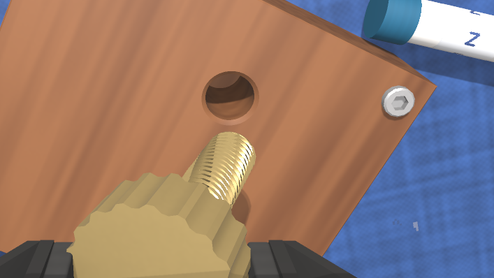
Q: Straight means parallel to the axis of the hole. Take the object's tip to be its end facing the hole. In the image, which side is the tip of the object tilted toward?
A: Right
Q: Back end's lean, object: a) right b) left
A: b
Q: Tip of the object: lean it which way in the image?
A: Left
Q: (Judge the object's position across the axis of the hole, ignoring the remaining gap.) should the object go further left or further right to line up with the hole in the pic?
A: further right
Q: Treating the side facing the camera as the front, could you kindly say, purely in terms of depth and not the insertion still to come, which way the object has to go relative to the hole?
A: Toward the front
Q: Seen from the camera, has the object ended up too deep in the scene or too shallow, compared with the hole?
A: Too deep
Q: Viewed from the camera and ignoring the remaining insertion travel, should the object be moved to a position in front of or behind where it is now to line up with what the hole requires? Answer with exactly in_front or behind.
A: in_front
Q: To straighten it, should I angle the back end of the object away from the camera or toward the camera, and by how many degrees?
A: Away from the camera, 6.7 degrees
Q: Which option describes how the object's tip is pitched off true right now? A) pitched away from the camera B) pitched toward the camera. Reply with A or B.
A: A
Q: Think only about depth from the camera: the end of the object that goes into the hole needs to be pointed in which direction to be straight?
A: Toward the camera
